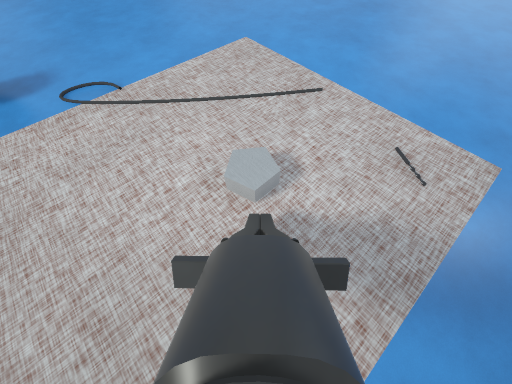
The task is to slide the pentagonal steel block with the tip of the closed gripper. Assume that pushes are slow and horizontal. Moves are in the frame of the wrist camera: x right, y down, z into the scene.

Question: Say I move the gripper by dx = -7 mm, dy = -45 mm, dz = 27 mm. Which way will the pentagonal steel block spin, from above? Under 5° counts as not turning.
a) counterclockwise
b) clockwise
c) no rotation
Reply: c

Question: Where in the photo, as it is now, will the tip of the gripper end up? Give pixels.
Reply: (251, 173)

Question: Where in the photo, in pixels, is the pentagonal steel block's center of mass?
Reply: (251, 172)

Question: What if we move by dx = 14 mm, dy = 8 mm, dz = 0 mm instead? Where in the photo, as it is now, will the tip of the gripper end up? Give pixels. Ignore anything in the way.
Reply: (276, 235)
